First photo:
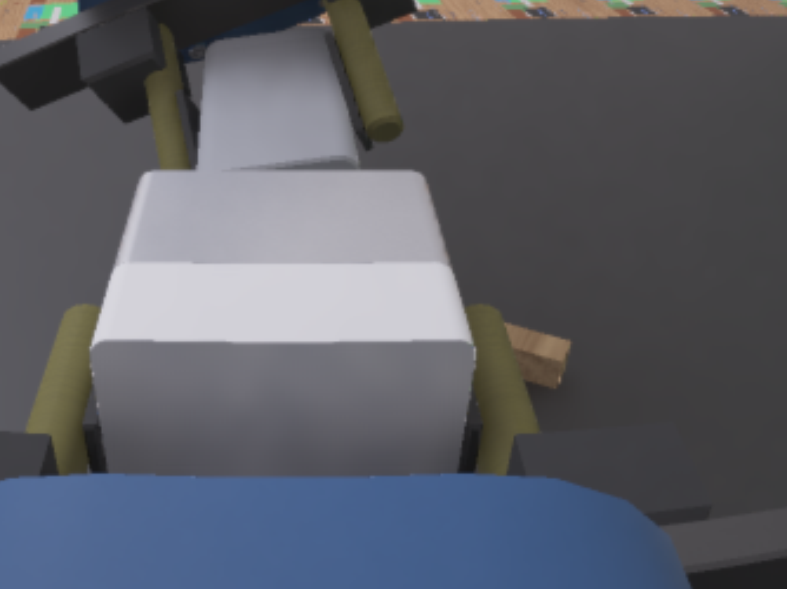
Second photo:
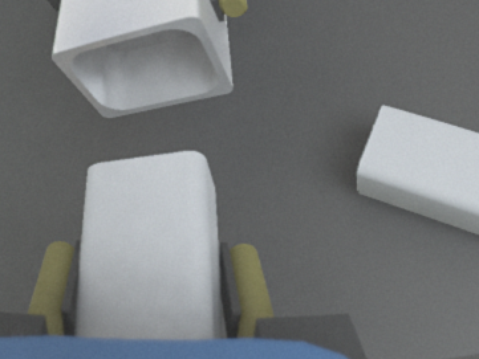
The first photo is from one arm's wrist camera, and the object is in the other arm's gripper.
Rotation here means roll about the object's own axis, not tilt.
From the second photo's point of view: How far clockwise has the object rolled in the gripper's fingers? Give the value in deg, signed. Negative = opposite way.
-15
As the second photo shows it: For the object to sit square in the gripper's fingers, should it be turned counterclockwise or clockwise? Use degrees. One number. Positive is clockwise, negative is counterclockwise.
15
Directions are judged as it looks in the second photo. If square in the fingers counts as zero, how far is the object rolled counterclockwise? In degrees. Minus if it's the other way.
15
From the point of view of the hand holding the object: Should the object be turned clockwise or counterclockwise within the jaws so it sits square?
clockwise
